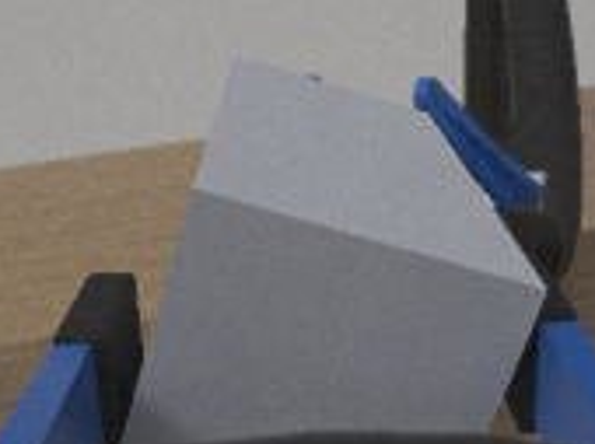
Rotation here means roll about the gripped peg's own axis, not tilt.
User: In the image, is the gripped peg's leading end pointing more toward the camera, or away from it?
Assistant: away
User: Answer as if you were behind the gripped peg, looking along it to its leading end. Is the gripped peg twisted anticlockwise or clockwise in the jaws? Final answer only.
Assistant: clockwise
